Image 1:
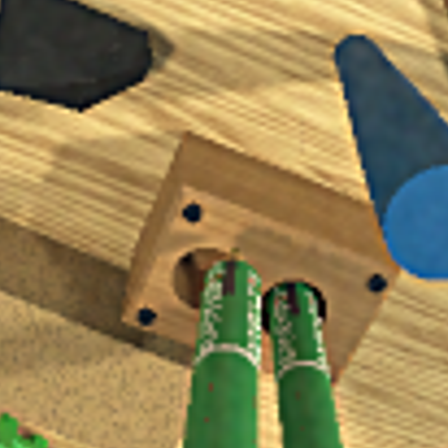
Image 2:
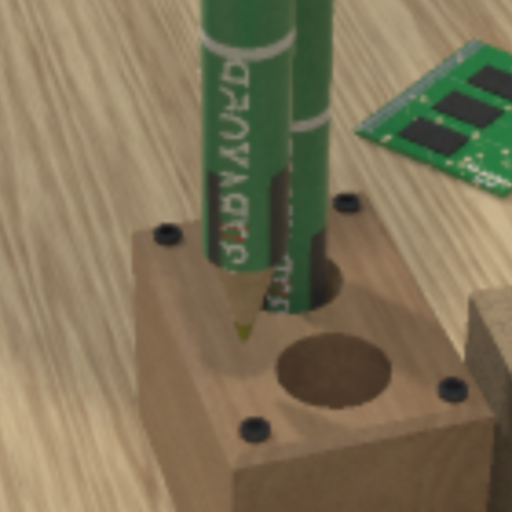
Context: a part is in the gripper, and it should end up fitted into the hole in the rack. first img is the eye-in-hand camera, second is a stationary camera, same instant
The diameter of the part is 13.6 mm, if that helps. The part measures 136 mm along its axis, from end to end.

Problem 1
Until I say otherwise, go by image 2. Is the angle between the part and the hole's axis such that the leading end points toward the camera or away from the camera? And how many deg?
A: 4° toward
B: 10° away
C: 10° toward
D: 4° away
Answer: D
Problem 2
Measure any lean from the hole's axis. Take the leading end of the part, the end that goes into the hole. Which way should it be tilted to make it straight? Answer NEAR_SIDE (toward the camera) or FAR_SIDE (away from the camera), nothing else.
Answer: NEAR_SIDE
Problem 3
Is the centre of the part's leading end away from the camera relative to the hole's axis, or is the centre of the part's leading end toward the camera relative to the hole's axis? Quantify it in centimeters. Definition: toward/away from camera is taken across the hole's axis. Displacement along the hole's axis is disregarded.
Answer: Toward, 0.32 cm
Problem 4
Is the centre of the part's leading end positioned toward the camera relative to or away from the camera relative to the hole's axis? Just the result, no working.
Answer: Toward
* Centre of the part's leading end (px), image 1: [235, 250]
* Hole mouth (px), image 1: [207, 279]
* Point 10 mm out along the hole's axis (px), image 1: [207, 297]
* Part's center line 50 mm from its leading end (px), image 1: [228, 346]
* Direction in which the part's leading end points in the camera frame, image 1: [0.05, -0.44, 0.90]
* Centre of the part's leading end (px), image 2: [243, 339]
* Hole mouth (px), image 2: [333, 370]
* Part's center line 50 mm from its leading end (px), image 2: [246, 93]
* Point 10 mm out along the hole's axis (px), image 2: [335, 323]
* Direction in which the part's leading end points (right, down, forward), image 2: [-0.01, 0.74, 0.67]
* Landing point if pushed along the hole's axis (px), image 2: [243, 381]
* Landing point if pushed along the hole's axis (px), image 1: [234, 235]
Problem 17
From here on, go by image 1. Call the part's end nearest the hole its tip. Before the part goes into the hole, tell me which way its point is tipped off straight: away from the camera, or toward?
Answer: Away
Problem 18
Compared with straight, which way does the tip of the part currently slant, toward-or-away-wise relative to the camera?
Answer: Away from the camera
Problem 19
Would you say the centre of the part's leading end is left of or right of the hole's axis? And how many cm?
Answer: Right, 0.77 cm
